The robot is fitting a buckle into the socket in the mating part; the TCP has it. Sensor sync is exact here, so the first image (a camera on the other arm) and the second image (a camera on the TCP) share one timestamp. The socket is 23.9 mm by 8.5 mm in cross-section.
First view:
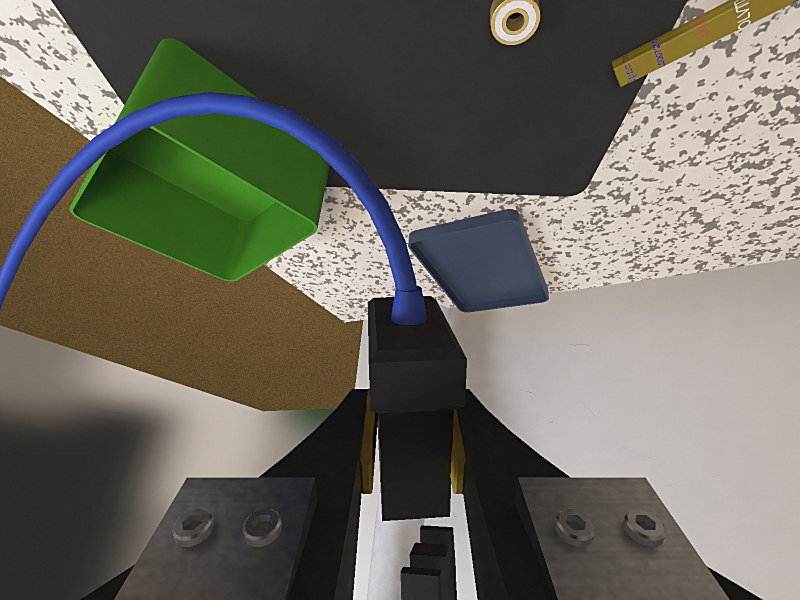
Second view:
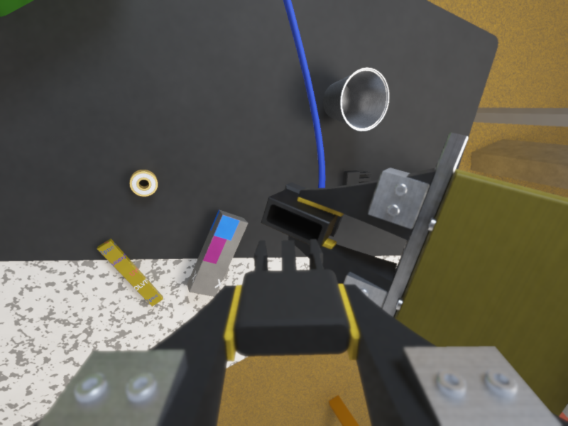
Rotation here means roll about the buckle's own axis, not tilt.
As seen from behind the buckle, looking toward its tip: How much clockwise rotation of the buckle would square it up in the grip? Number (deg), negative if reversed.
+1.0

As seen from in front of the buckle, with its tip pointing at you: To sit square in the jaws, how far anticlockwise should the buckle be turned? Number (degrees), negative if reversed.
+1.0
